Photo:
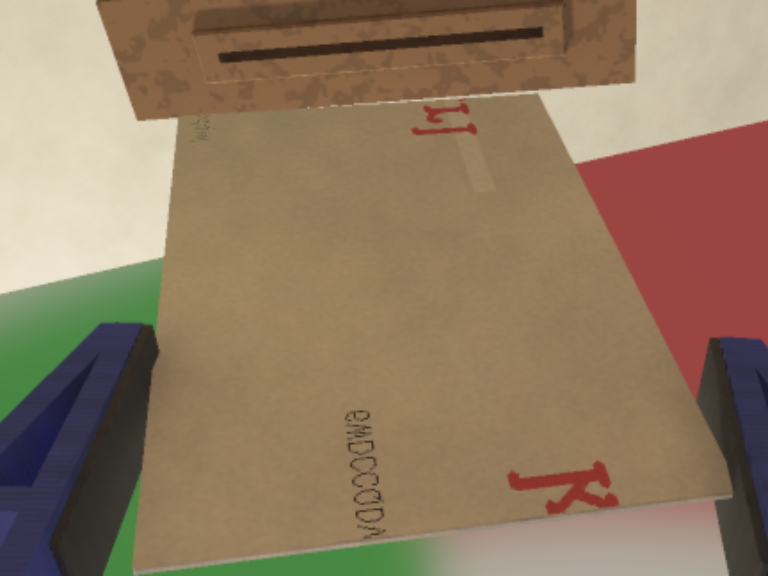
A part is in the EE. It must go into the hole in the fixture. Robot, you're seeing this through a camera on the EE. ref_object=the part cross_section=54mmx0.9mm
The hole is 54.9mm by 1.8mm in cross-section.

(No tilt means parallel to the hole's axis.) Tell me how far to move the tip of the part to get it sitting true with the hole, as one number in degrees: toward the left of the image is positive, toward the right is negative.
-11°
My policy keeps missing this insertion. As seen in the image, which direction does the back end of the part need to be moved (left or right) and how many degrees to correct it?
Left, 11 degrees
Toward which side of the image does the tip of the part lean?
Left
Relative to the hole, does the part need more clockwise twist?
No.
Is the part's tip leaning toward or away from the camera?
It's leaning away from the camera.
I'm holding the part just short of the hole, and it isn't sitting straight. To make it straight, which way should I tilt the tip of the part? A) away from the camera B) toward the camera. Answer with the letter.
B
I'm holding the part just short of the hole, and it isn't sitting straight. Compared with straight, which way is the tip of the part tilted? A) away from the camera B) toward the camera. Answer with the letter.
A
